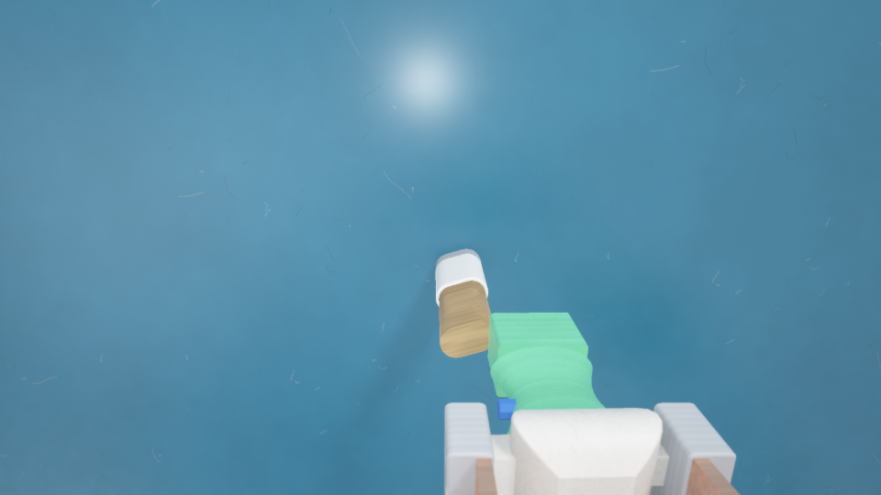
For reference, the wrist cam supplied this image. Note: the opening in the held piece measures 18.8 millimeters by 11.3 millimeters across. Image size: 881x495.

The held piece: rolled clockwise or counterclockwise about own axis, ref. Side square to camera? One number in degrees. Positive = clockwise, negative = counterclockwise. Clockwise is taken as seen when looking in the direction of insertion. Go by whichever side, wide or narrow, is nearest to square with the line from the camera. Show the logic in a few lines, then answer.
Across its leading end, its midline runs from (488,336) to (566,335)
Square to the camera, that would run from (490,349) to (565,322)
So it's rolled about 22° clockwise
Answer: 22

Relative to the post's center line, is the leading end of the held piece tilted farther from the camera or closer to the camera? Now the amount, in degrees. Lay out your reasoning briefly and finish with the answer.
If it were straight, the held piece would be seen about 29° from end-on
It's seen about 32° from end-on
Its tail end leans 32 - 29 = 3° farther from the camera, so its leading end points closer to the camera
Answer: Closer, 3 degrees

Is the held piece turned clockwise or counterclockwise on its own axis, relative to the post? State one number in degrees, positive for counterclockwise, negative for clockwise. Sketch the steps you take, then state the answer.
Across its leading end, its midline runs from (488,336) to (566,335)
Matched to the post, that would run from (489,346) to (566,325)
So it's rolled about 17° clockwise
Answer: -17

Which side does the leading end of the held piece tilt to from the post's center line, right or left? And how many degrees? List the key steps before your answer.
Leading end at (527,336)
50 mm back along its center line: (575,457)
If it were straight, that would be at (570,449)
The difference has a component of 3.8 px right
At about 4.85 px/mm, that's 3.8 / 4.85 = 0.8 mm
Its tail end leans asin(0.8 / 50) = 1° that way, so its leading end points left
Answer: Left, 1 degree
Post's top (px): (467,339)
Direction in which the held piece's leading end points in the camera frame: [-0.03, -0.35, 0.94]
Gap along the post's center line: 7.0 mm
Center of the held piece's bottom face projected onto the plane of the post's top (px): (523,325)
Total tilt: 3 degrees
